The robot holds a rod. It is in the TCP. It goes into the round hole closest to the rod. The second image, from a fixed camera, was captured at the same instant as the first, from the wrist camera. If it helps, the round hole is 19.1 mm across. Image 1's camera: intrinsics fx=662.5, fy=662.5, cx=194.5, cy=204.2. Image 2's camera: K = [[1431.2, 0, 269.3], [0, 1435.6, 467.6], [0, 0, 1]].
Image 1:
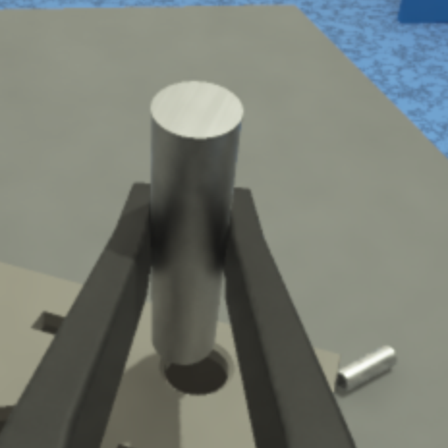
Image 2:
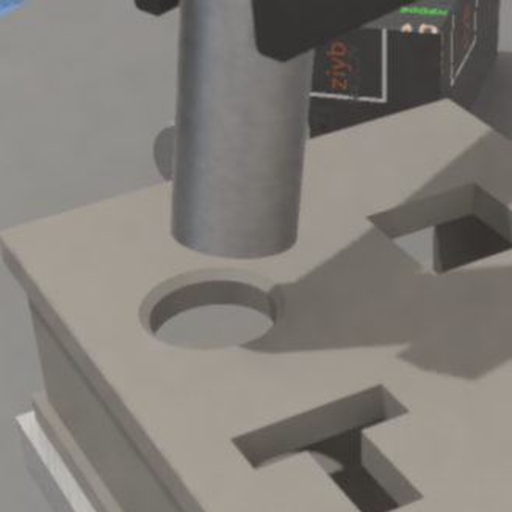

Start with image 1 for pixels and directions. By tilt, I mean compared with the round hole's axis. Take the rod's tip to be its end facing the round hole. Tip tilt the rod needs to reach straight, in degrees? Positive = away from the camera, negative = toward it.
-11°
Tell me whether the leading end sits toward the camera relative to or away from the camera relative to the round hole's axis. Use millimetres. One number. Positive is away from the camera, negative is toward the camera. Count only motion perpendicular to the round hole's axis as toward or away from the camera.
-2
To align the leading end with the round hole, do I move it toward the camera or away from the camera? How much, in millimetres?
Away, 2 mm
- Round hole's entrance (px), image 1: [196, 365]
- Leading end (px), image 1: [183, 336]
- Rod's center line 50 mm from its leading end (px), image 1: [190, 211]
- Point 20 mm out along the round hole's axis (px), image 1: [200, 315]
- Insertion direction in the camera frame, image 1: [-0.05, 0.83, 0.56]
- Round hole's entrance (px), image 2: [212, 307]
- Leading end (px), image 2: [233, 233]
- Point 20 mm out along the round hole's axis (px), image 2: [200, 185]
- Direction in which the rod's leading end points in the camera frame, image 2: [-0.07, 0.85, 0.52]
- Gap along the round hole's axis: 13 mm
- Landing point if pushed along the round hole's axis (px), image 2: [240, 313]
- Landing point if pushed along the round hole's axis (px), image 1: [181, 369]
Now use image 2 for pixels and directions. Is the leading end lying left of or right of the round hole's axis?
Right
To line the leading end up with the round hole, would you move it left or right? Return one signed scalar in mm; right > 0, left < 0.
-4
